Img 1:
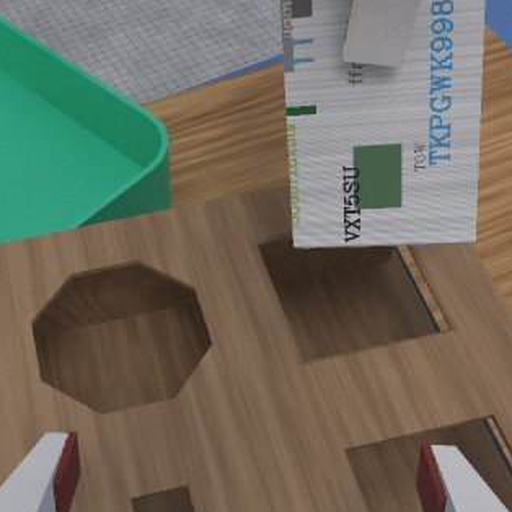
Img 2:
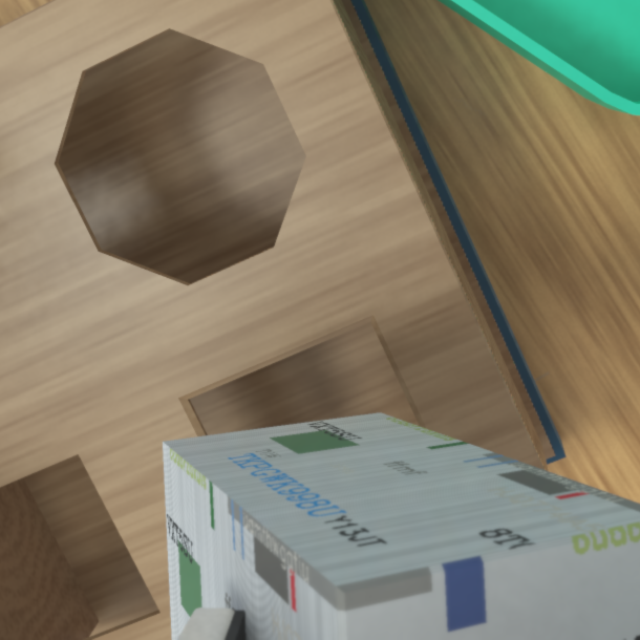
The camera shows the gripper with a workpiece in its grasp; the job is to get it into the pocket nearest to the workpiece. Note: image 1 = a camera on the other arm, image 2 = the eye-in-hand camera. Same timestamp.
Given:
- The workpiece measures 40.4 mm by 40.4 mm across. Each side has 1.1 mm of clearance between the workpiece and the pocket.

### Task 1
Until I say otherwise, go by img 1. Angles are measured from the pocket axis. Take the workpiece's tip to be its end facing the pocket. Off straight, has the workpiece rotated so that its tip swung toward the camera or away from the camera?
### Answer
Toward the camera

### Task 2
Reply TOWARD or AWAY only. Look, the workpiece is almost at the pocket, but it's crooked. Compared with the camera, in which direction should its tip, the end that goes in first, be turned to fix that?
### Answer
AWAY

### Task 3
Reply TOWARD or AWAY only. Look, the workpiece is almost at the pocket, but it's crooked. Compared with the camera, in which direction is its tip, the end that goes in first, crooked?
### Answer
TOWARD

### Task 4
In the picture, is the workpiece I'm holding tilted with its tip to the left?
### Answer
No

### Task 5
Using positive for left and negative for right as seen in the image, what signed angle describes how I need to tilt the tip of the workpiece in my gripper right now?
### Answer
14°

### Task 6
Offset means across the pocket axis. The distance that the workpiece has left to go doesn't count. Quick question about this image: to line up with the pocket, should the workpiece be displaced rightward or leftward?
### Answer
It should be displaced leftward.

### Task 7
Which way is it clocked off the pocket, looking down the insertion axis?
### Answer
Clockwise

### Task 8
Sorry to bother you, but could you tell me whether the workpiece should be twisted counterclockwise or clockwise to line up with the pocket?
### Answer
Counterclockwise

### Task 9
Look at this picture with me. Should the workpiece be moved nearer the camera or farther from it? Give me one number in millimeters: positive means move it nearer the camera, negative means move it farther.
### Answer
-2.2 mm

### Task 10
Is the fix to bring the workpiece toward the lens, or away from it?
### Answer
Away from the lens, 2.2 mm.
